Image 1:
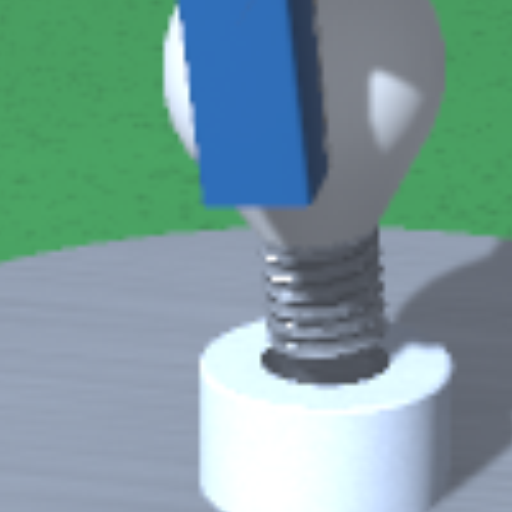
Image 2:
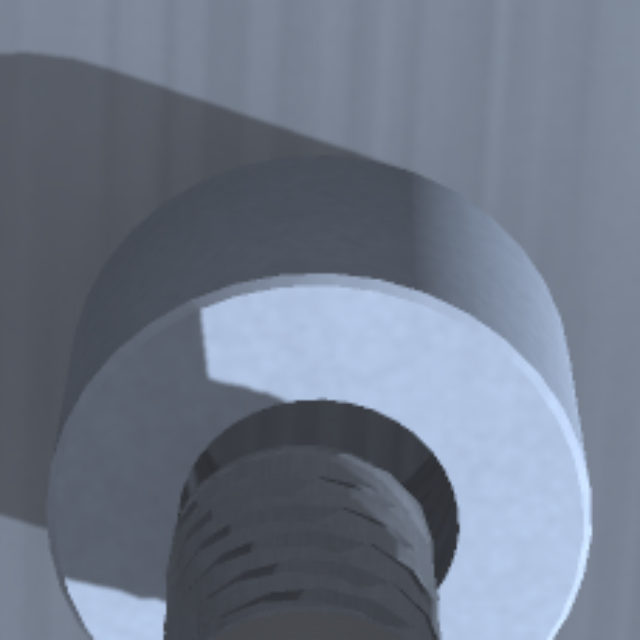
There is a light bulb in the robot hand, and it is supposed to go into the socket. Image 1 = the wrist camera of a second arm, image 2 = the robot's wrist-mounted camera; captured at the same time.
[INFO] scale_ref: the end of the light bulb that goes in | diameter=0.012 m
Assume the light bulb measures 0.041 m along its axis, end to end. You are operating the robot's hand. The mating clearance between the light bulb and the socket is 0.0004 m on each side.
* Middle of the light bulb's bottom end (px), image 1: (327, 337)
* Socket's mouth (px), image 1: (325, 360)
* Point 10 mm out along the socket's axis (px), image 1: (327, 264)
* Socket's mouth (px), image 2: (318, 525)
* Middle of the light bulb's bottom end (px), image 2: (299, 548)
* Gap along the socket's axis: 2.0 mm
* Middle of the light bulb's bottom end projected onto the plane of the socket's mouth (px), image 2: (300, 524)
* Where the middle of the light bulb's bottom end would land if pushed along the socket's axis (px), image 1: (327, 356)
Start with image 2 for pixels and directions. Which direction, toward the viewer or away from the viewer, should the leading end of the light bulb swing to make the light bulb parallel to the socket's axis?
Away
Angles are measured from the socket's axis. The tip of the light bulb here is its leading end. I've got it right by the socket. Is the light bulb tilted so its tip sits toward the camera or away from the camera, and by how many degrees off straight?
Tip toward the camera, 5°
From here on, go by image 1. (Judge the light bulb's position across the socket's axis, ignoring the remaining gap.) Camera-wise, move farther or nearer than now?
Nearer
